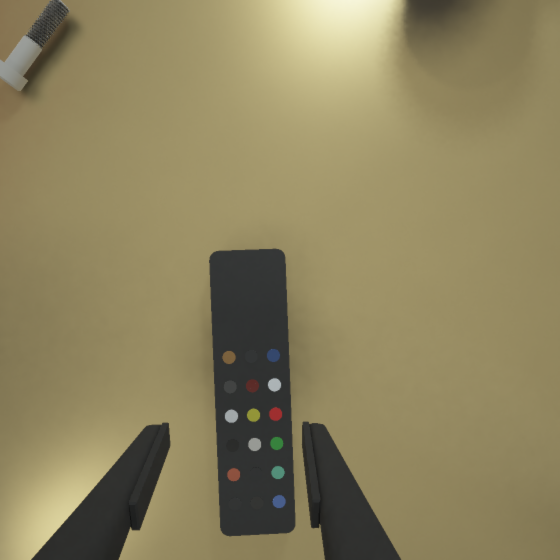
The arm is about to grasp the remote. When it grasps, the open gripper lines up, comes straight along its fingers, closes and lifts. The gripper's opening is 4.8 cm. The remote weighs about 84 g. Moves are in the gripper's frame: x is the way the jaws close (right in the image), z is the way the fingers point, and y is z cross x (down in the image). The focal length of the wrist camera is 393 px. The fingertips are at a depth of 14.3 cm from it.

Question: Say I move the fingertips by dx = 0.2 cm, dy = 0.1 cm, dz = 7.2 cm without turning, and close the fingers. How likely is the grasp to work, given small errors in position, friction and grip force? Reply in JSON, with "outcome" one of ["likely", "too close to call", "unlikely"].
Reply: {"outcome": "too close to call"}

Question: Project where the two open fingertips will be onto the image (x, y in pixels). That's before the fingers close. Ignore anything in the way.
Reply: (207, 349) and (296, 349)

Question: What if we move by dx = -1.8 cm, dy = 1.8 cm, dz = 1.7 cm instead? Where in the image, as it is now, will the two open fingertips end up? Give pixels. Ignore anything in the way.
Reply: (139, 444) and (255, 443)

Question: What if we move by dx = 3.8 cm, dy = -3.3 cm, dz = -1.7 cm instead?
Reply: (275, 376) and (433, 375)

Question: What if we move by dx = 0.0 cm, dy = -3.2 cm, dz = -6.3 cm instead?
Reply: (75, 506) and (330, 503)

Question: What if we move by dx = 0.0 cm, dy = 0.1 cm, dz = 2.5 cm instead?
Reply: (184, 398) and (297, 398)
